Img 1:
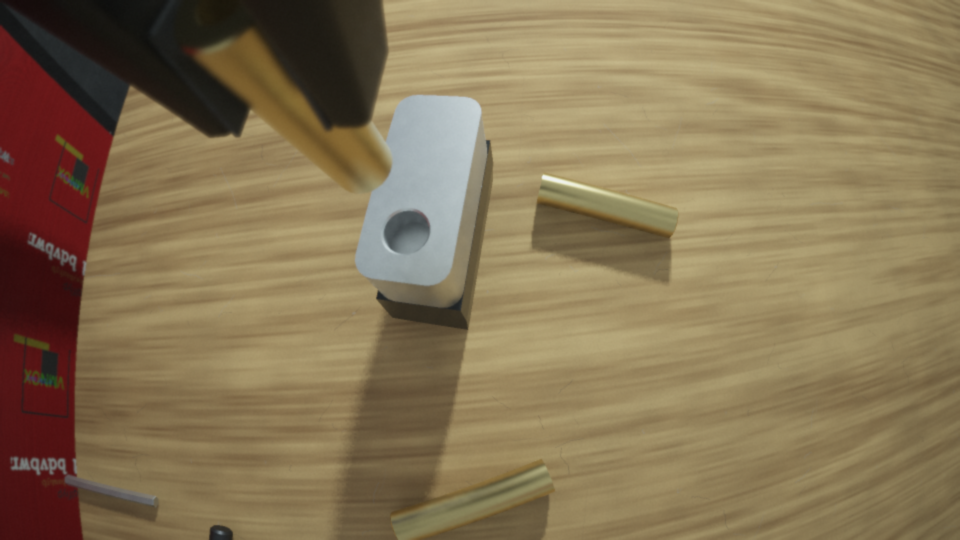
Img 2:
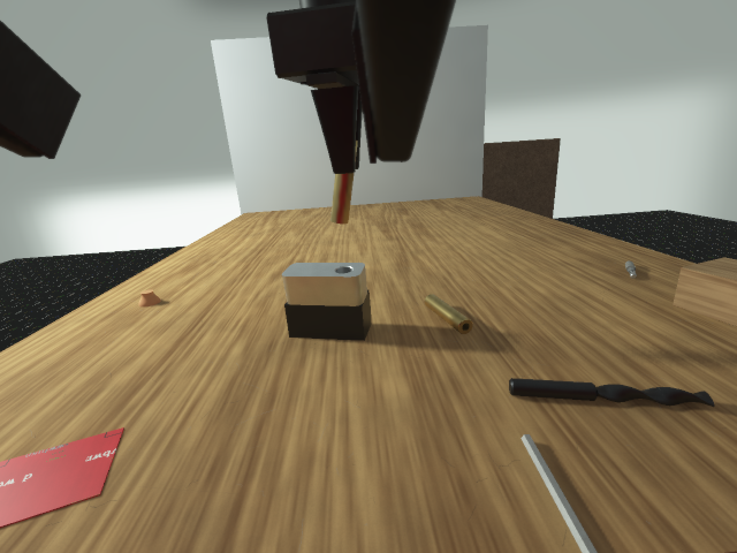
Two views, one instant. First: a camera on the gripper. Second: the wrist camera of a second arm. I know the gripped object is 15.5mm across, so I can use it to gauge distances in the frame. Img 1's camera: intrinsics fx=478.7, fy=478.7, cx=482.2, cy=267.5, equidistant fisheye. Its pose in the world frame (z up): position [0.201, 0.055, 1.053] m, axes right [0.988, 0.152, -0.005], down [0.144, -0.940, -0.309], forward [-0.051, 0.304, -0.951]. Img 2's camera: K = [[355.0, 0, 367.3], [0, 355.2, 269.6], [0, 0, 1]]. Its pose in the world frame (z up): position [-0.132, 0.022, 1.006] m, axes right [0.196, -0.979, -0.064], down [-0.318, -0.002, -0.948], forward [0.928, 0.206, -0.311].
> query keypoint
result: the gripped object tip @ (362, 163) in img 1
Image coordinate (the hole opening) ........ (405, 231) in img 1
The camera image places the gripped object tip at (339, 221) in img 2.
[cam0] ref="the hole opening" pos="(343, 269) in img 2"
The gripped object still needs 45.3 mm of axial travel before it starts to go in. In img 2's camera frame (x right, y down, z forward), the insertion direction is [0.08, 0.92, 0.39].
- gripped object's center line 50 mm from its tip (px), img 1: (275, 64)
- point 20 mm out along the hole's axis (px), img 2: (341, 249)
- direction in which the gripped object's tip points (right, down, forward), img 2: [-0.13, 0.92, 0.36]
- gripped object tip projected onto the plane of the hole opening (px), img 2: (344, 269)
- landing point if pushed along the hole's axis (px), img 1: (405, 233)
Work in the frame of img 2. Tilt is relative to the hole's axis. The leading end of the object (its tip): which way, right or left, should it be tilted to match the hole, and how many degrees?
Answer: Right, 12.5°
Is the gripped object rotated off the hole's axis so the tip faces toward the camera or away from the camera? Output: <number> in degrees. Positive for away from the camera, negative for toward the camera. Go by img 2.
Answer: -0.7
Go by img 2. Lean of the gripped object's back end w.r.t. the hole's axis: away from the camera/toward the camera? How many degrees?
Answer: away, 0.7°
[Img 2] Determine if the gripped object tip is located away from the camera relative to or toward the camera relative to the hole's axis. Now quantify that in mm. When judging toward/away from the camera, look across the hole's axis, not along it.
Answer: toward, 0.2 mm
